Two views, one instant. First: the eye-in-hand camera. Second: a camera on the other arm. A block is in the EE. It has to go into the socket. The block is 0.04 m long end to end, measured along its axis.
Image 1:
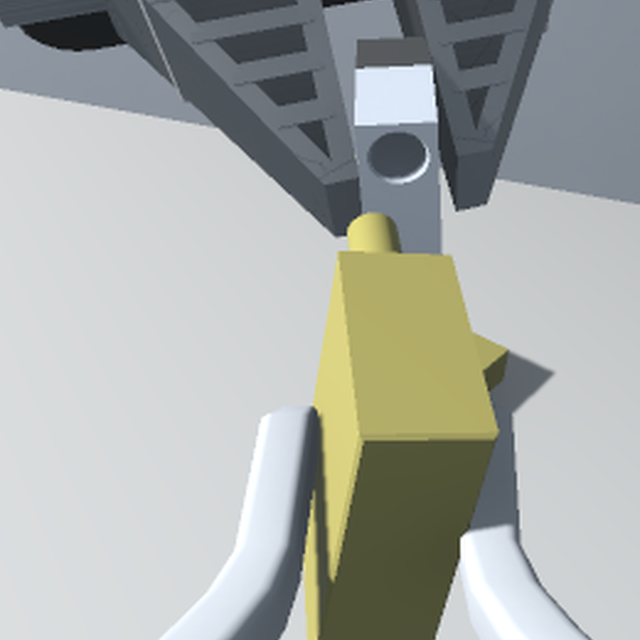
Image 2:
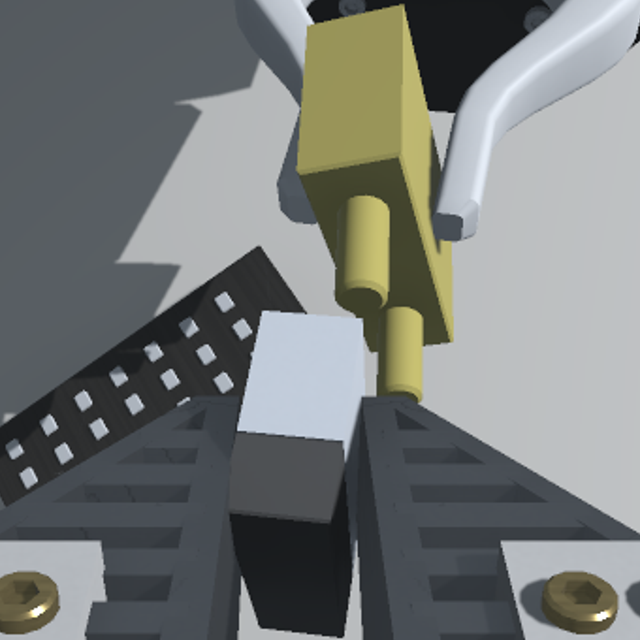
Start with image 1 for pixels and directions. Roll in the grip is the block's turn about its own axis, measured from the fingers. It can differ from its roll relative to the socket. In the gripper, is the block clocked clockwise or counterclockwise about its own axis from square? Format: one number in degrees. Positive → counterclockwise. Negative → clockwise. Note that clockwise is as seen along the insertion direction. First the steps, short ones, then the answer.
Across its leading end, its midline runs from [336, 296] to [382, 297]
Square in the fingers, that would run from [336, 300] to [382, 294]
So it's rolled about 12° clockwise
Final answer: -12
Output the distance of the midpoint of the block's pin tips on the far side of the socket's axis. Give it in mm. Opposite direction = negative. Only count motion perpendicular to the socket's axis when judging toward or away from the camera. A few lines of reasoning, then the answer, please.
Image 1: leading end at [359, 297], socket at [402, 224]
Image 2: leading end at [381, 354], socket at [321, 399]
Let g be the gap along the axis, d the offset away from image 1's camera, and s the offset to the right in image 1
s ≈ -6.0 mm
In image 1 it looks 9.4 mm out along the axis: 0.62 g + 0.78 d + 0.03 s = 9.4
In image 2 it looks 7.0 mm out along the axis: 0.85 g - 0.52 d - 0.11 s = 7.0
Solving: g = 10.1 mm, d = 4.3 mm
Final answer: 4.3
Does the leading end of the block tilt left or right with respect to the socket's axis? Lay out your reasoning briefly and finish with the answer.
Leading end at [359, 297]
30 mm back along its center line: [384, 483]
If it were straight, that would be at [356, 488]
The difference has a component of 28.3 px right
At about 9.34 px/mm, that's 28.3 / 9.34 = 3.0 mm
Its back end leans asin(3.0 / 30) = 6° that way, so its leading end points left
Final answer: left
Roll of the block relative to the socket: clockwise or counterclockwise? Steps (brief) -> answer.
Across its leading end, its midline runs from [336, 296] to [382, 297]
Matched to the socket, that would run from [336, 300] to [382, 294]
So it's rolled about 12° clockwise
Final answer: clockwise
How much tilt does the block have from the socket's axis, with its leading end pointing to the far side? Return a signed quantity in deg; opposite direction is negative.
1
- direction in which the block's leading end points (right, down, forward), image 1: [-0.19, -0.54, 0.82]
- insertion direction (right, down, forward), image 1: [-0.09, -0.56, 0.83]
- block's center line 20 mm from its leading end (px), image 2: [384, 233]
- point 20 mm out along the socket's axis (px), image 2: [343, 270]
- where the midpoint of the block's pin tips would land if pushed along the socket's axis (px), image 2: [372, 421]
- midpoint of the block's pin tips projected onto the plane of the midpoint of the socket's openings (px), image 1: [360, 248]
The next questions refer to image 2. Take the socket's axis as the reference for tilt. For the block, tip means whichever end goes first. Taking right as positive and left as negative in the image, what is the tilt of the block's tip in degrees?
6°
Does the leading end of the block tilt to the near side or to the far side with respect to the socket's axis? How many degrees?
0°
